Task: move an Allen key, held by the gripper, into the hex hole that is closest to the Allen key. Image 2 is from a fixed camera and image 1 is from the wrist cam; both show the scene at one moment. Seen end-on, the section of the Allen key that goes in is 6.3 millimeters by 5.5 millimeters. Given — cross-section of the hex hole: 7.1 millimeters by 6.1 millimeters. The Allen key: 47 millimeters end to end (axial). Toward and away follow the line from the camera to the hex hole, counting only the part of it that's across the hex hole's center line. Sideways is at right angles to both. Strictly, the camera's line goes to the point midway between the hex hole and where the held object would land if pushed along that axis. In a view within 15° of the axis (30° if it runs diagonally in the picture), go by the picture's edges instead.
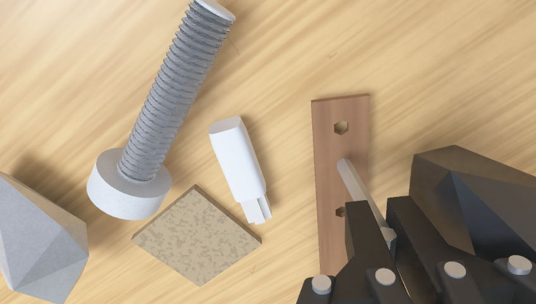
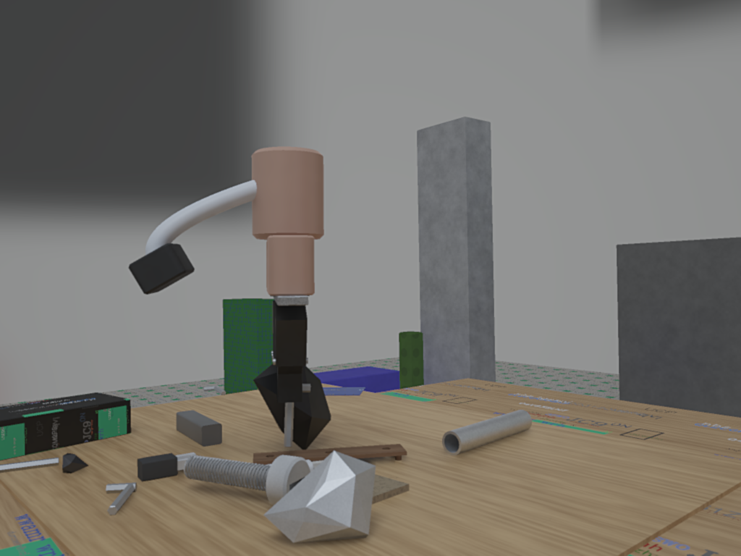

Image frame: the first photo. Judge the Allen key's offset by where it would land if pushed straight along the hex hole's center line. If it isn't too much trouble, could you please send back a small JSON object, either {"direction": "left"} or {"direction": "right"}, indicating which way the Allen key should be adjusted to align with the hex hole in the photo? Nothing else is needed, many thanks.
{"direction": "right"}
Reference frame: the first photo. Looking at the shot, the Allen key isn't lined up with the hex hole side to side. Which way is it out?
Left
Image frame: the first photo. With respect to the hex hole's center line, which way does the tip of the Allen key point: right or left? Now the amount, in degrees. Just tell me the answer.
left, 3°
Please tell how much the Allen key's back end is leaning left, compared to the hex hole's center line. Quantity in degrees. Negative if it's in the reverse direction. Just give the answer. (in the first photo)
-3
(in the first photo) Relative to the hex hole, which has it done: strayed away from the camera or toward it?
away
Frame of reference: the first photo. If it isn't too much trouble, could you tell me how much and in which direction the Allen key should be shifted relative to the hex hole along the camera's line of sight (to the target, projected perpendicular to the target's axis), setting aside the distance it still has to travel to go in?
12 mm toward the camera
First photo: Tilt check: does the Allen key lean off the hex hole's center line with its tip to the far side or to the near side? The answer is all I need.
near side
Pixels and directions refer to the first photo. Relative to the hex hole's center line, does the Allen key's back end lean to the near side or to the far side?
far side
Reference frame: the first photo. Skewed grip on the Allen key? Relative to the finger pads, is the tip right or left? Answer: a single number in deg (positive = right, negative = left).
-5
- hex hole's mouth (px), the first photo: (341, 127)
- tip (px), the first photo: (343, 163)
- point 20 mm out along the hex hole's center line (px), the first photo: (353, 150)
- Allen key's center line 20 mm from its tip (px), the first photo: (359, 193)
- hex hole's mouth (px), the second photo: (270, 456)
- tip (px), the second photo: (288, 446)
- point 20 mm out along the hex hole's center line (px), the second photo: (269, 429)
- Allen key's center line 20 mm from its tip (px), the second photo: (289, 419)
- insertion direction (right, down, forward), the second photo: [0.02, 1.00, 0.00]
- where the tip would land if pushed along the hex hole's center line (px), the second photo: (288, 455)
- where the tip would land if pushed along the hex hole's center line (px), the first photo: (339, 155)
